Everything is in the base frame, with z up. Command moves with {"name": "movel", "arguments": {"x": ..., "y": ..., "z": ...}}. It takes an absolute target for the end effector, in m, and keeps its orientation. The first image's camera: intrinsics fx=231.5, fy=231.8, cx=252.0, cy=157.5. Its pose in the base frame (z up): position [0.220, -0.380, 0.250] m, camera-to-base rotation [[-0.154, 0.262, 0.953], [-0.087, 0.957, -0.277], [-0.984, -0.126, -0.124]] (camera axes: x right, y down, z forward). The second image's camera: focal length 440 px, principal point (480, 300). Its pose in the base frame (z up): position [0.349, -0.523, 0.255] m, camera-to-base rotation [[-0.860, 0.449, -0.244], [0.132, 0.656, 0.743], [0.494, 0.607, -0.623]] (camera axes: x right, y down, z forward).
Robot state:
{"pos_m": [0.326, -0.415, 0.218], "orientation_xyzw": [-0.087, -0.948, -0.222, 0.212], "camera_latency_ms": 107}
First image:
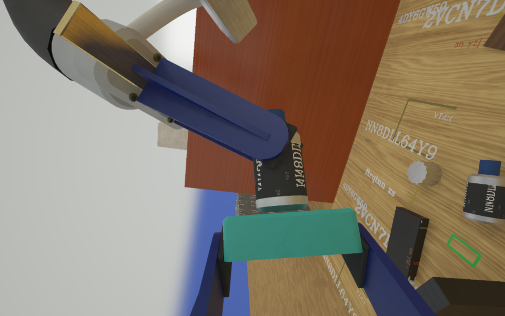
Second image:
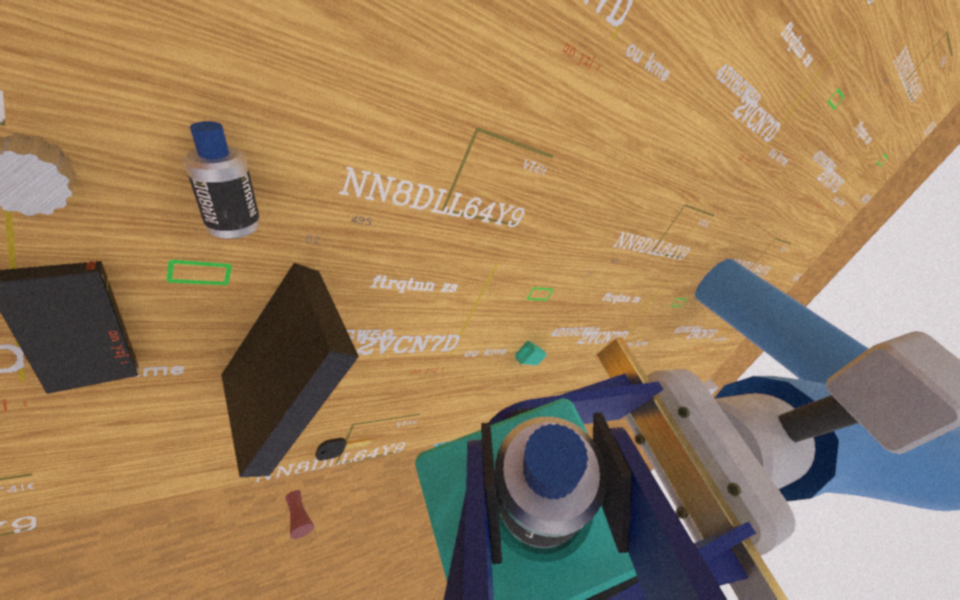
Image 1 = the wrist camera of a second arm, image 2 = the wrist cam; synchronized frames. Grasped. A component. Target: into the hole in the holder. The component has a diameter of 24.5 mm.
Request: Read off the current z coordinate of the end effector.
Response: 0.218 m
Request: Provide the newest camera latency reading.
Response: 107 ms
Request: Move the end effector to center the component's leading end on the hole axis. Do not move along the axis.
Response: {"name": "movel", "arguments": {"x": 0.326, "y": -0.415, "z": 0.218}}
